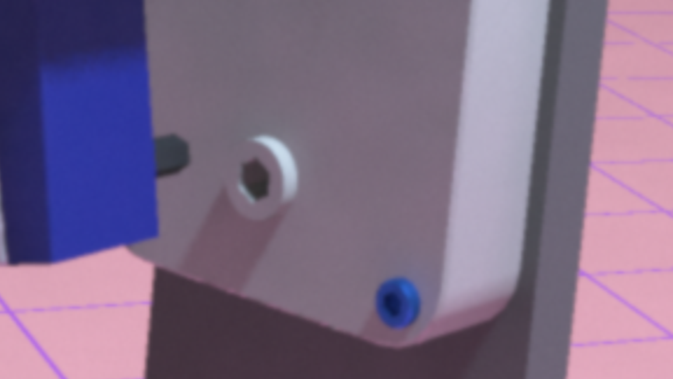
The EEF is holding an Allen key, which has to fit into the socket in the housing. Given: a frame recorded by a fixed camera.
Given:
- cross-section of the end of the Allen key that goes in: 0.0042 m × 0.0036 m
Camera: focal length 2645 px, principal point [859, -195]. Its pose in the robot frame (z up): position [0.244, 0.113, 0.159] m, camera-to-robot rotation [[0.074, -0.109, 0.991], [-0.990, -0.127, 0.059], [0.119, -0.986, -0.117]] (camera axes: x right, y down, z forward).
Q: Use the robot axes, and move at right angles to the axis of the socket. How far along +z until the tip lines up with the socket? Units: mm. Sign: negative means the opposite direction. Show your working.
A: Move down in the image ≈ 4.4 mm, along [-0.17, -0.34, -0.93]
Move farther from the camera ≈ 2.2 mm, along [0.42, 0.82, -0.38]
z: 4.4 × -0.93 + 2.2 × -0.38 = -4.9 mm
Final answer: -4.9
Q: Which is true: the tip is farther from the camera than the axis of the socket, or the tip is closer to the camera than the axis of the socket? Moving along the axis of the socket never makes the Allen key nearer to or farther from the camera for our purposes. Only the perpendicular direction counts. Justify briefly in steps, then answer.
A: Tip at [178, 153], socket at [254, 179]
Gap along the axis ≈ 12.0 mm
Pushed straight in, it lands at [260, 136]
Its miss has a component of 14.8 px closer to the camera
Scale that way ≈ 6.79 px/mm
Offset = 14.8 / 6.79 = 2.2 mm
Final answer: Closer
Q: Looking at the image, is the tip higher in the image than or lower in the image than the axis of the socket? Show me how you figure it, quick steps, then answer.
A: Tip at [178, 153], socket at [254, 179]
Gap along the axis ≈ 12.0 mm
Pushed straight in, it lands at [260, 136]
Its miss has a component of 41.5 px up in the image
Scale that way ≈ 9.35 px/mm
Offset = 41.5 / 9.35 = 4.4 mm
Final answer: Higher
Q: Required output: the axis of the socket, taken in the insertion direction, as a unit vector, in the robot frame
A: [0.89, -0.46, 0.00]
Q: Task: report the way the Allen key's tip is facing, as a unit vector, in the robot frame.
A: [0.91, -0.42, 0.00]
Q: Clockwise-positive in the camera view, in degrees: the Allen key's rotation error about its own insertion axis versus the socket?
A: -16°
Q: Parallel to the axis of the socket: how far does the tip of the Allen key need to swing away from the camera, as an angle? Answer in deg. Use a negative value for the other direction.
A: -2
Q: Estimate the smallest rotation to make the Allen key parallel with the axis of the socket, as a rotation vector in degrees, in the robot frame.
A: [0, 0, -2]
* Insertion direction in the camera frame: [0.52, -0.04, 0.86]
